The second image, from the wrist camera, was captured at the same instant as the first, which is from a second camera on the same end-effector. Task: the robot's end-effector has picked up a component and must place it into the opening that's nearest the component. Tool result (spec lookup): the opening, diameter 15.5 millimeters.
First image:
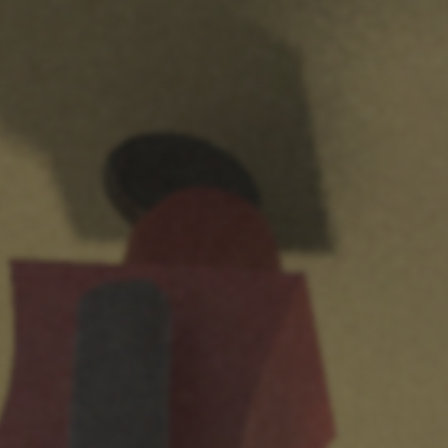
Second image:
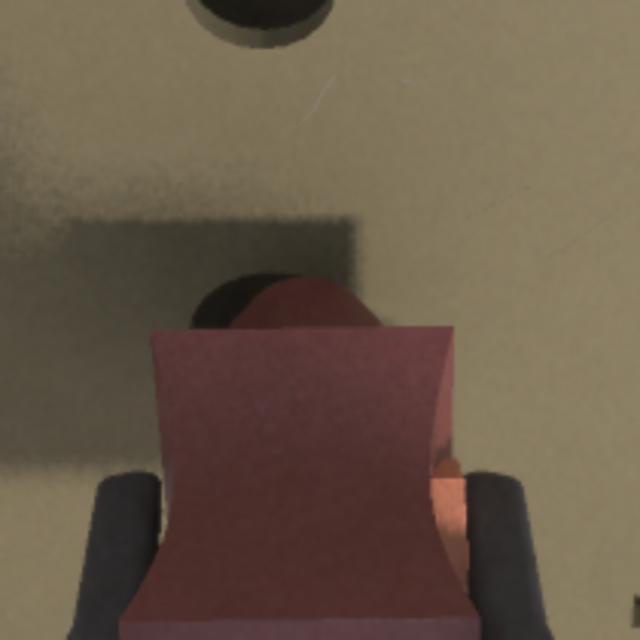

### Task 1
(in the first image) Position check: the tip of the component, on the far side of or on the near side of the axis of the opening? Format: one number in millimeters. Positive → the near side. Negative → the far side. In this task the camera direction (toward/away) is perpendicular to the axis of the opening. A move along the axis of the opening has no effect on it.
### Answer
-1.7
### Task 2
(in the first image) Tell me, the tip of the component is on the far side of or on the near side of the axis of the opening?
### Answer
far side
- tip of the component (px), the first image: (214, 227)
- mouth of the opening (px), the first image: (181, 193)
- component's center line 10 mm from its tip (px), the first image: (191, 310)
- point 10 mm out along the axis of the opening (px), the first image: (155, 272)
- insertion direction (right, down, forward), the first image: [0.22, -0.81, 0.54]
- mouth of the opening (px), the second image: (275, 338)
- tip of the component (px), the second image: (307, 324)
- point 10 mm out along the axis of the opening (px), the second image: (268, 420)
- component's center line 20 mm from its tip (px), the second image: (305, 498)
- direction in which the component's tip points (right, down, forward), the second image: [0.00, -0.50, 0.86]
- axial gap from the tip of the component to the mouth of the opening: 1.4 mm
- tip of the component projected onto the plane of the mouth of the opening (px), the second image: (307, 313)
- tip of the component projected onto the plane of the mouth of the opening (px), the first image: (217, 216)
